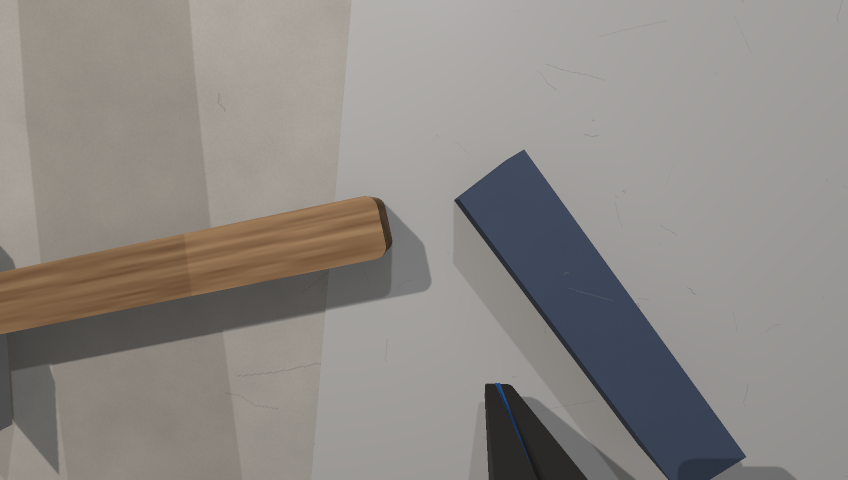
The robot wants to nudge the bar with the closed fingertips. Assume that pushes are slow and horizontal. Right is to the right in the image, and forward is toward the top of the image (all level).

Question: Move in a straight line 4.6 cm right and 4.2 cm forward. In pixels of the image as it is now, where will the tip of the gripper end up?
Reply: (623, 283)

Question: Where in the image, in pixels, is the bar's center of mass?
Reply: (589, 319)

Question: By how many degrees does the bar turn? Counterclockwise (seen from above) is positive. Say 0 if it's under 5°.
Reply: -25

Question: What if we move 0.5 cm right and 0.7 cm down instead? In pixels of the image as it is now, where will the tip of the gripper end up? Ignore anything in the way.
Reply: (504, 377)

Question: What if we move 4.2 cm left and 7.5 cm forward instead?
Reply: (387, 194)

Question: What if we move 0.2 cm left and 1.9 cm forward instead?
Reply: (491, 341)
